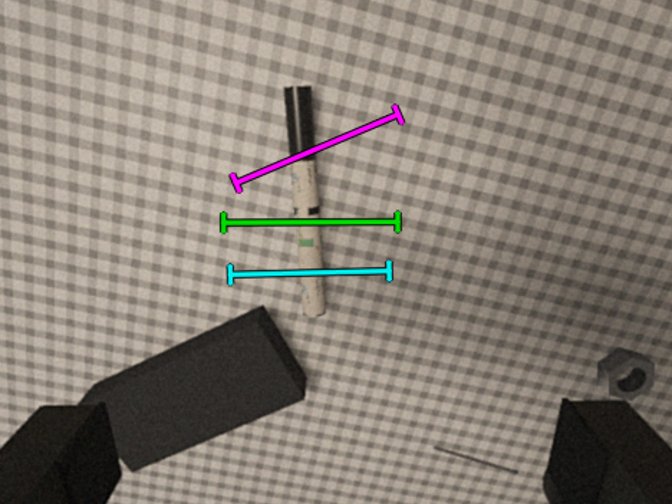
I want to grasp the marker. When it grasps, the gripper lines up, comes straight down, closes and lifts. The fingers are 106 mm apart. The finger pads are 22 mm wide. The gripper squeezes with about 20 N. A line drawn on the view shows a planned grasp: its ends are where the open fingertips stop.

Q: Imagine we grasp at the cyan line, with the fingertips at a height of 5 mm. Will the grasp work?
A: Yes
